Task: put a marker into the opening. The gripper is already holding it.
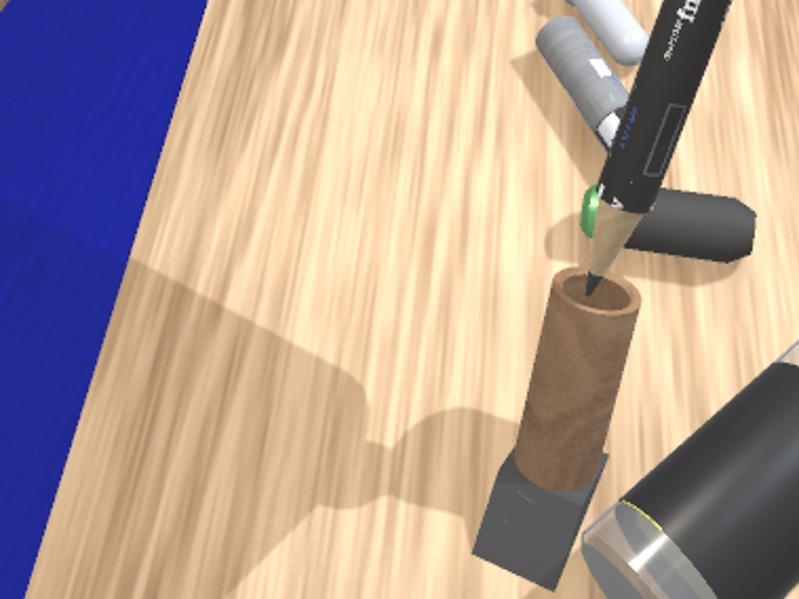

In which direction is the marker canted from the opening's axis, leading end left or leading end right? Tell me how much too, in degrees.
6.1 deg left
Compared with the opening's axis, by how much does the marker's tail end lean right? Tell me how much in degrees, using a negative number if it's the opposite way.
6.1
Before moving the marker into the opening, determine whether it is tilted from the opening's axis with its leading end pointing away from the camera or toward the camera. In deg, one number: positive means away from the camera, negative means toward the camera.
0.2
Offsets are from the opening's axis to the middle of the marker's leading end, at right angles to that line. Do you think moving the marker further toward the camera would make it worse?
Yes
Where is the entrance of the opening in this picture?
[596, 289]
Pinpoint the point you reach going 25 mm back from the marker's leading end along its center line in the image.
[619, 211]
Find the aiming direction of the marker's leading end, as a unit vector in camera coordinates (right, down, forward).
[-0.28, 0.89, 0.36]
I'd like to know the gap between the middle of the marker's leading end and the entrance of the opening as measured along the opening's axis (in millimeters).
2.9
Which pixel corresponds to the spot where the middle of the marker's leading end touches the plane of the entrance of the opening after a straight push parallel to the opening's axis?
[585, 304]
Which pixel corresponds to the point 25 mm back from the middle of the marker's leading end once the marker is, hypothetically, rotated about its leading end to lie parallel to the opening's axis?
[608, 208]
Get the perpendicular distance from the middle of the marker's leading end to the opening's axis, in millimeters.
9.3
